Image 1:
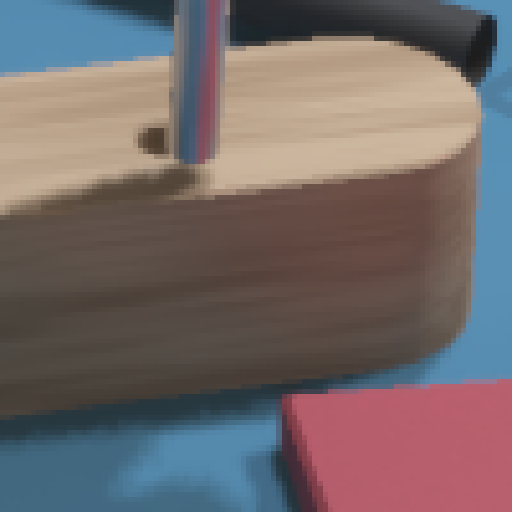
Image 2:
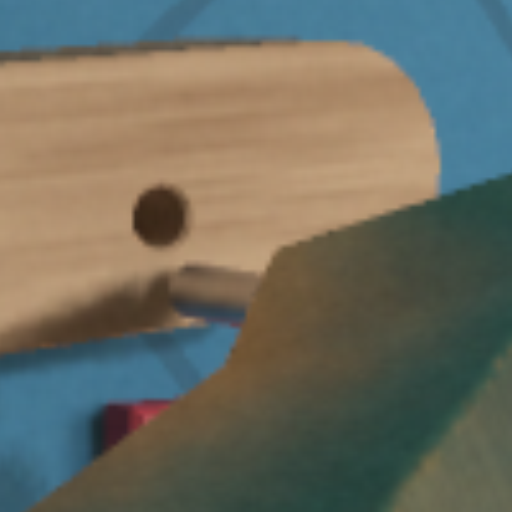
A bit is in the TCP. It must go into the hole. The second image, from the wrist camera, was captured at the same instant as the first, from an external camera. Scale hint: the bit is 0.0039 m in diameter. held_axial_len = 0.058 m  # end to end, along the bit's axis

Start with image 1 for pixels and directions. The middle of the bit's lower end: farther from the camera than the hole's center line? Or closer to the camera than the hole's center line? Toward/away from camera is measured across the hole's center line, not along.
closer
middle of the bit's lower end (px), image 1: (192, 152)
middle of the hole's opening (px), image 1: (164, 138)
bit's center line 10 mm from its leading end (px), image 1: (200, 40)
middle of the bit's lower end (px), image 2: (189, 289)
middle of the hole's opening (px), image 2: (161, 218)
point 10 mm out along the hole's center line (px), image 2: (243, 226)
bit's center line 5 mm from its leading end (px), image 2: (231, 297)
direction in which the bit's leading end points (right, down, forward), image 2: [-0.72, -0.11, 0.69]
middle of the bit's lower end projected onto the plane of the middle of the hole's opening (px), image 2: (175, 287)
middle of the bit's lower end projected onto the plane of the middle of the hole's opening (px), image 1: (191, 172)

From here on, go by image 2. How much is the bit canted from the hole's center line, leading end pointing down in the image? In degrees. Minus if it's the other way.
-1.8
